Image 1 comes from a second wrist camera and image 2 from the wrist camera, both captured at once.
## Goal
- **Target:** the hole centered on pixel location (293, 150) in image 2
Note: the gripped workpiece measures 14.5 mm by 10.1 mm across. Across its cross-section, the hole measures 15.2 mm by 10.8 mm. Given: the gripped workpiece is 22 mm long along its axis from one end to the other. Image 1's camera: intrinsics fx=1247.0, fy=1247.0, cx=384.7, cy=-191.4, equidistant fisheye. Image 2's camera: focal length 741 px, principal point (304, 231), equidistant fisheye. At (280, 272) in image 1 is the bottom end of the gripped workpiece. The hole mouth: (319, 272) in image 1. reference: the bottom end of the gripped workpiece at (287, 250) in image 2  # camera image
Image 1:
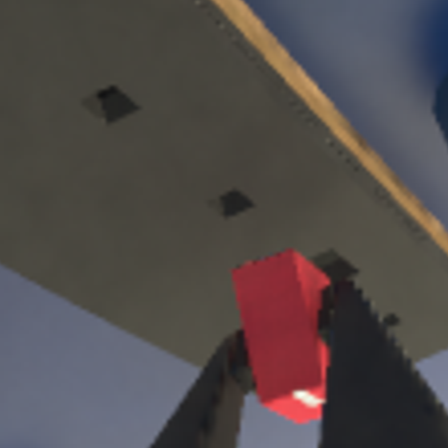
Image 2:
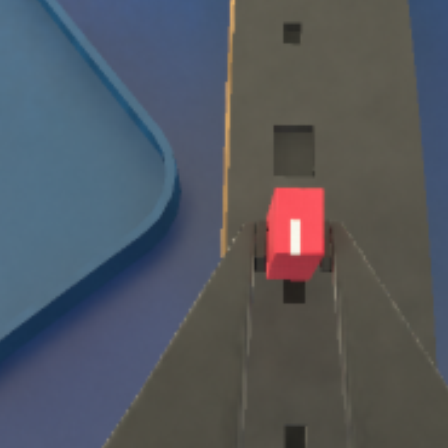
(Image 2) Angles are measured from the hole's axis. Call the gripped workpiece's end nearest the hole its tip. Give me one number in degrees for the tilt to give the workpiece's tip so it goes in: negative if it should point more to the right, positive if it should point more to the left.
-5°
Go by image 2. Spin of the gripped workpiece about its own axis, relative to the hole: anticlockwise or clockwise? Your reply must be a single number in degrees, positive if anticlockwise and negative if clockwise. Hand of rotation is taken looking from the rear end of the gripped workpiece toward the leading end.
0
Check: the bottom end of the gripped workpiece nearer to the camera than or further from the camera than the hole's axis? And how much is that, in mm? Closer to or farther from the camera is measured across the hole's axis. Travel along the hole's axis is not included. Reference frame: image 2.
nearer, 31.6 mm
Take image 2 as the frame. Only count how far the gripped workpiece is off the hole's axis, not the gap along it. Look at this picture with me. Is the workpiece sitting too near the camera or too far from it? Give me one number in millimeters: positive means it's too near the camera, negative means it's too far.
+31.6 mm
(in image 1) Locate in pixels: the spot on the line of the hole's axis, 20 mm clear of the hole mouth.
(355, 371)
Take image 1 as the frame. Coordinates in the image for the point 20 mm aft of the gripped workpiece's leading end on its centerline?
(308, 392)
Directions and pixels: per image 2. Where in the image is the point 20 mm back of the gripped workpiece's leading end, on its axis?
(298, 223)
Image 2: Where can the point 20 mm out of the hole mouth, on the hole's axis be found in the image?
(296, 115)
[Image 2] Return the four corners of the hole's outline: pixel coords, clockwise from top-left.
(273, 125), (313, 125), (314, 176), (273, 176)
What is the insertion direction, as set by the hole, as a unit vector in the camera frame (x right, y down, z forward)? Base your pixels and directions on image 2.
[-0.05, 0.33, 0.94]
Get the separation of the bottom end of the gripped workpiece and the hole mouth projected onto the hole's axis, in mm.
10.9 mm
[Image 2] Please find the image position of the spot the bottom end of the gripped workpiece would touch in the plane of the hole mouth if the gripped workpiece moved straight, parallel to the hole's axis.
(285, 263)
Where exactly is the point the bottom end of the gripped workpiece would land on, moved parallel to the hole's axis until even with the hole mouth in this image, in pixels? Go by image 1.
(259, 211)
